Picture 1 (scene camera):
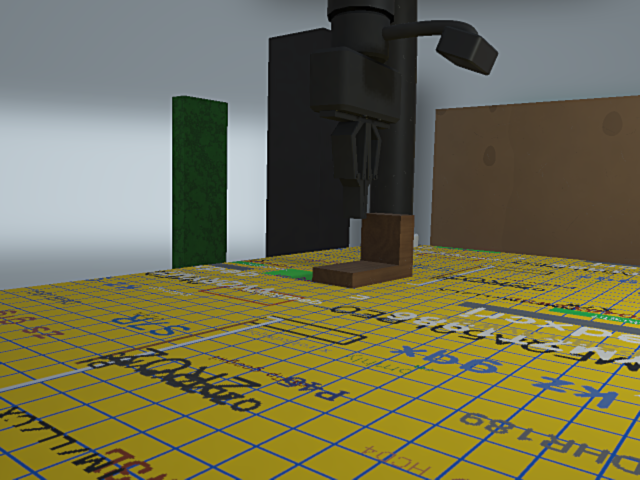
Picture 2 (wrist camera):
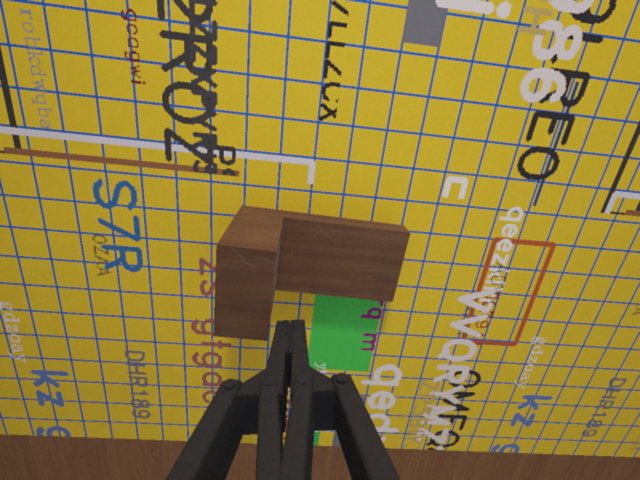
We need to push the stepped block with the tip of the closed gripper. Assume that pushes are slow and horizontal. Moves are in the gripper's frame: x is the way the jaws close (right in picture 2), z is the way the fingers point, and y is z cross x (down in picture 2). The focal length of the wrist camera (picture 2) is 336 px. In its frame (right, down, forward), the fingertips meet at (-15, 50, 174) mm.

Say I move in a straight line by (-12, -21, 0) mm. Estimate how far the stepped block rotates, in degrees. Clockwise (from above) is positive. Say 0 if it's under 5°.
13

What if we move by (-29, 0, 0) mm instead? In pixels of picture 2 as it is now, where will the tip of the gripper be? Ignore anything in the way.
(234, 339)

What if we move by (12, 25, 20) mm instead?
(314, 348)

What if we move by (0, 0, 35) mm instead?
(293, 300)

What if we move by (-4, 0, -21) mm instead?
(280, 366)

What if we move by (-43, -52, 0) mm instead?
(192, 246)

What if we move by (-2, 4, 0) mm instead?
(288, 342)
